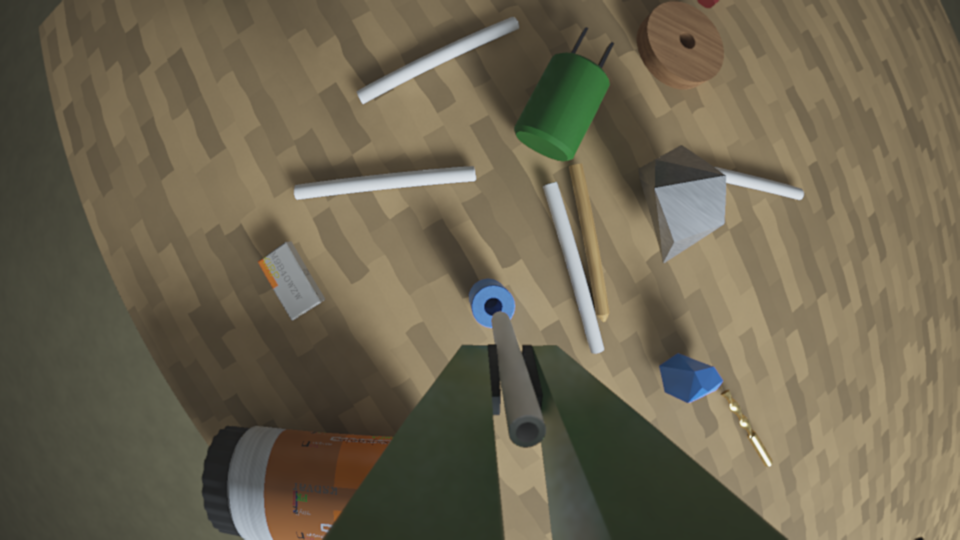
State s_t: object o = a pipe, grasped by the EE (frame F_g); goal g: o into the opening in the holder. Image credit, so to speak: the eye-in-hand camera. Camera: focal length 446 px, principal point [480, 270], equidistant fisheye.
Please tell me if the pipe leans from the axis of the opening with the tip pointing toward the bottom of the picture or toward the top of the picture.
up

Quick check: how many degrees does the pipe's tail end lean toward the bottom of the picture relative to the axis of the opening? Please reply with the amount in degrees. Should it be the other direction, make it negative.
2

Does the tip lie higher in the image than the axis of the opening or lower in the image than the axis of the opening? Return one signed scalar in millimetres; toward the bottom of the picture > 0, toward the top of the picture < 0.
0.5
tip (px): [500, 320]
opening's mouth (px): [493, 306]
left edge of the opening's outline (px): [483, 306]
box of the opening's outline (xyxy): [483, 297, 502, 316]
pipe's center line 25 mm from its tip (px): [505, 342]
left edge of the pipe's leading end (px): [491, 320]
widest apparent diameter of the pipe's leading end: 19 px
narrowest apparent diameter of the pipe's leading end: 18 px
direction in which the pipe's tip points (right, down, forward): [-0.01, -0.13, 0.99]

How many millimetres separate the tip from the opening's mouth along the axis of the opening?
Hard to tell from nearly end-on: roughly 10 to 27 mm. A look from the side would settle it.
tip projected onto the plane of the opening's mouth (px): [493, 307]
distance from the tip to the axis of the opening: 0.5 mm
